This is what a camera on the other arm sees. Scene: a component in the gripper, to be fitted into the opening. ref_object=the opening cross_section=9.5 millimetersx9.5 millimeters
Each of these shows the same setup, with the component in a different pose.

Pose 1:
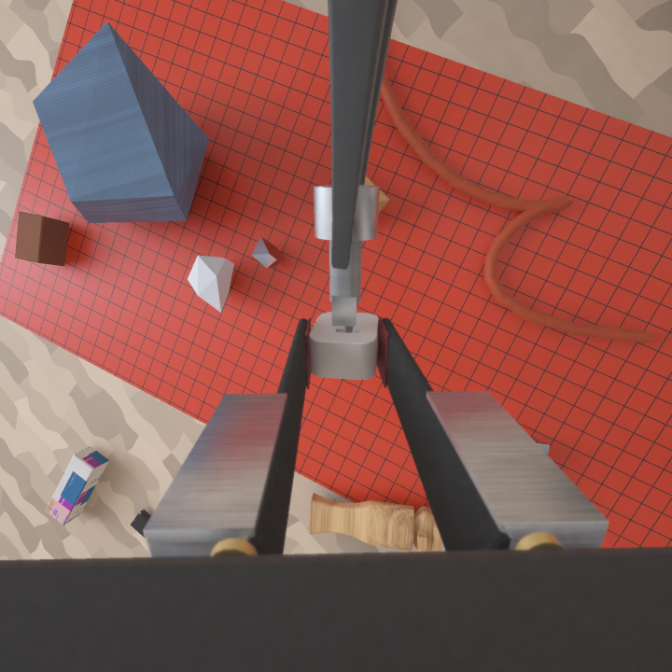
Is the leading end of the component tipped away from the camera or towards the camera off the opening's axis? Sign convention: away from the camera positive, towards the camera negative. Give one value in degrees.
2

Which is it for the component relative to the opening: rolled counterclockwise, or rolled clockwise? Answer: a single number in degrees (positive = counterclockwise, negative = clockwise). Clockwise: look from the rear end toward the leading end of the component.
3

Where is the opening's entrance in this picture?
(348, 327)

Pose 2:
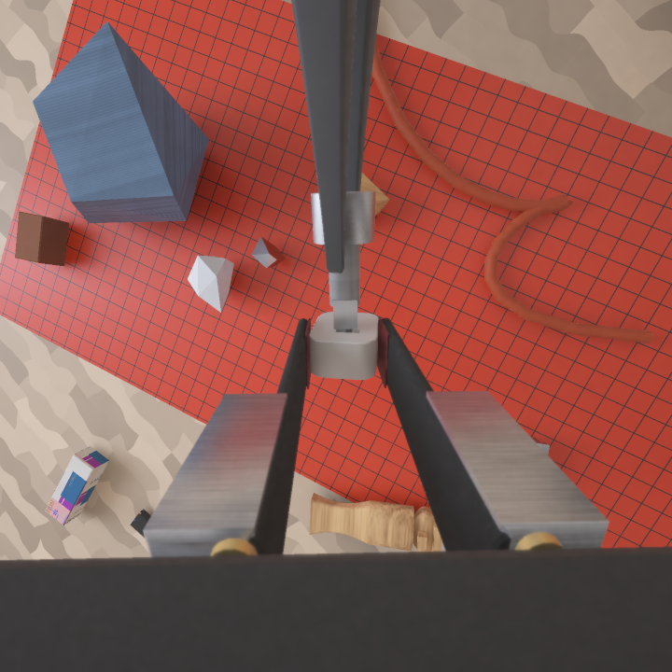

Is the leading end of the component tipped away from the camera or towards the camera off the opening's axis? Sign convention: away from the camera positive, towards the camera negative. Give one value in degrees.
0

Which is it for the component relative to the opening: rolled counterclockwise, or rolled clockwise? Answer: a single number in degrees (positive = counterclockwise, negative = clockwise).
9

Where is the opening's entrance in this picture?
(348, 327)

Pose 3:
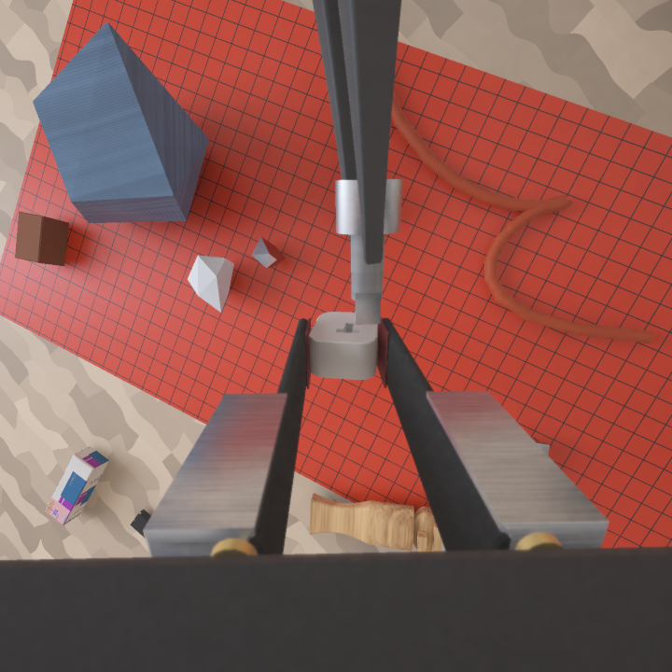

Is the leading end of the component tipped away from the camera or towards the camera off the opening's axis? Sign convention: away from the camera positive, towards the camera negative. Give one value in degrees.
0

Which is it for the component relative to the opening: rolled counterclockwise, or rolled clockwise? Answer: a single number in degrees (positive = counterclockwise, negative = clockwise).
11

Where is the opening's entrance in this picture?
(348, 327)

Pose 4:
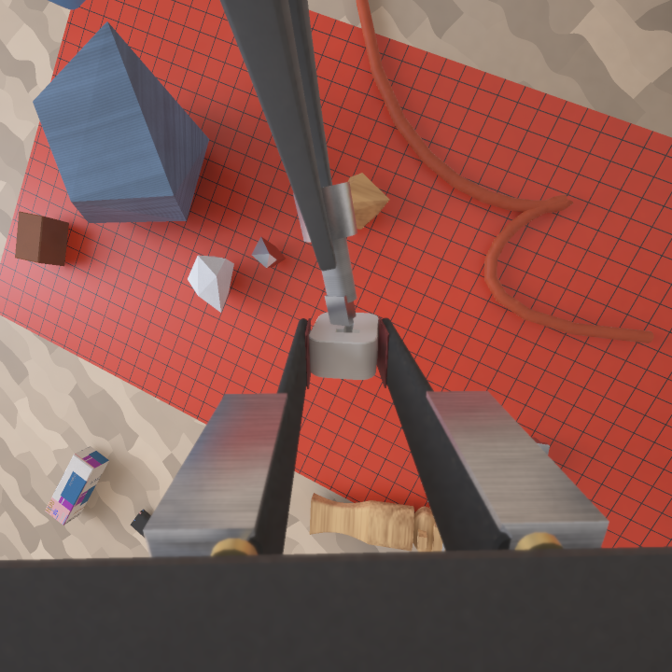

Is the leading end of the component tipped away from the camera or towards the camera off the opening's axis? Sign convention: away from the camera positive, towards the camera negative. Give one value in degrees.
0

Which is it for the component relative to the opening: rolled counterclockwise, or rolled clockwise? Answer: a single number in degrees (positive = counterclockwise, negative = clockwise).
-27

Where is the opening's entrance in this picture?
(348, 327)

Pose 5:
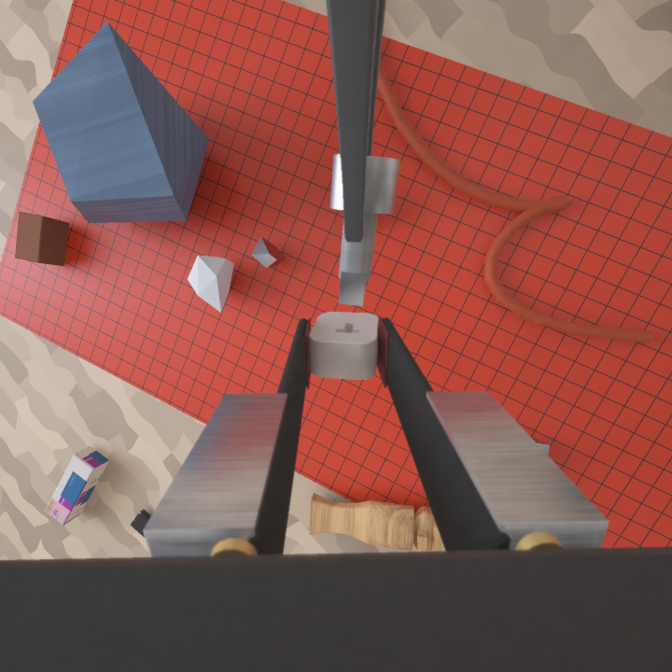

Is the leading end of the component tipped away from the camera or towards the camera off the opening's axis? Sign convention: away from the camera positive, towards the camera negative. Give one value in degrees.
-2

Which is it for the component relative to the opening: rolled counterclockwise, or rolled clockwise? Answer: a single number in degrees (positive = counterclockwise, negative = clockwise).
0

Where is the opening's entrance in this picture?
(348, 327)

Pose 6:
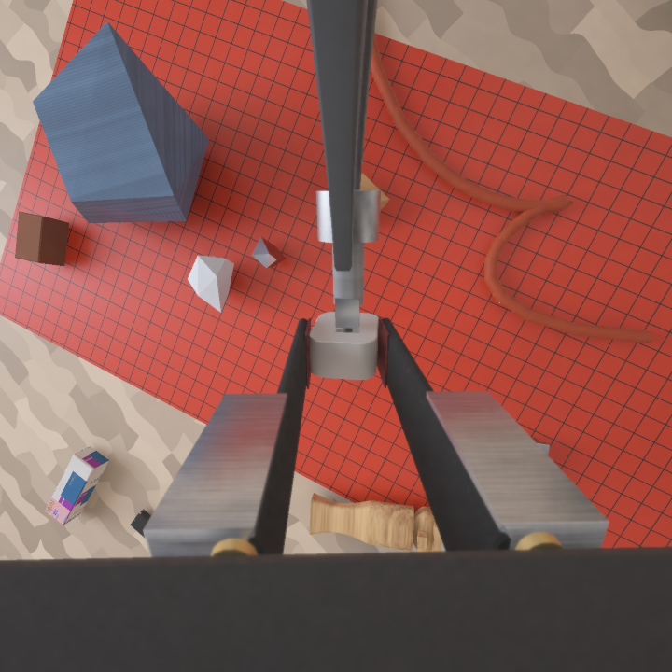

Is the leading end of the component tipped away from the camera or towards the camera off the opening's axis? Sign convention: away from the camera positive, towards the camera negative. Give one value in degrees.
0

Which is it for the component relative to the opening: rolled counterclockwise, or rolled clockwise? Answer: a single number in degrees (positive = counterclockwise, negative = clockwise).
0

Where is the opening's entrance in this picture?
(348, 327)

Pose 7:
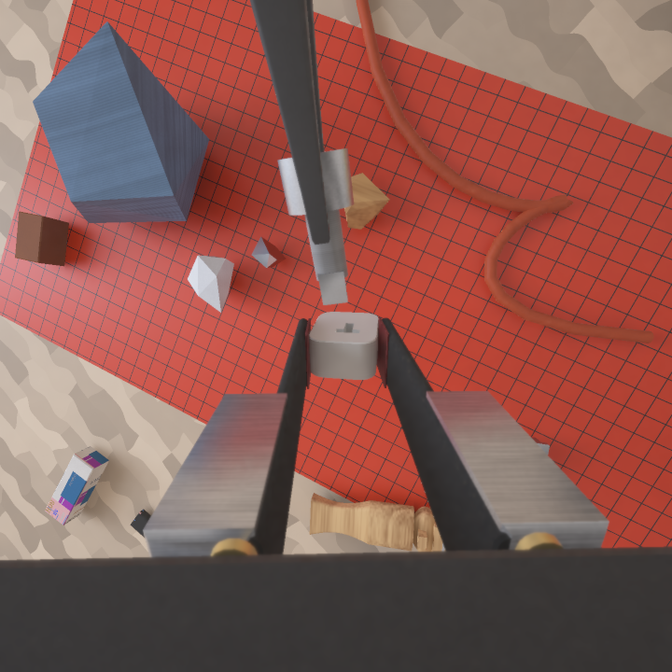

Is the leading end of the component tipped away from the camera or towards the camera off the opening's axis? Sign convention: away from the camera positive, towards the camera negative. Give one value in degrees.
5

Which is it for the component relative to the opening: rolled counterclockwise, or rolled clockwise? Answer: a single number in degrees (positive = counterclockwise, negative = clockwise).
7

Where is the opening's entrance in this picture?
(348, 327)

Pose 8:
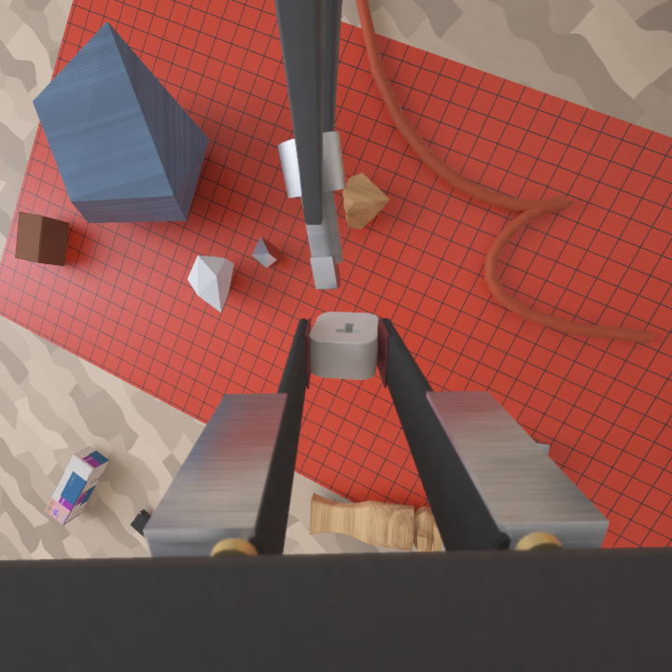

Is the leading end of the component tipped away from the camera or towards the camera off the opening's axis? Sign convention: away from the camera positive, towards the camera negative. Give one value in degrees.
-1

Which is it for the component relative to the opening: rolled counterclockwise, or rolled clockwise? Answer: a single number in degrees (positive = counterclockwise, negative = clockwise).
-18

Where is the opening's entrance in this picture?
(348, 327)
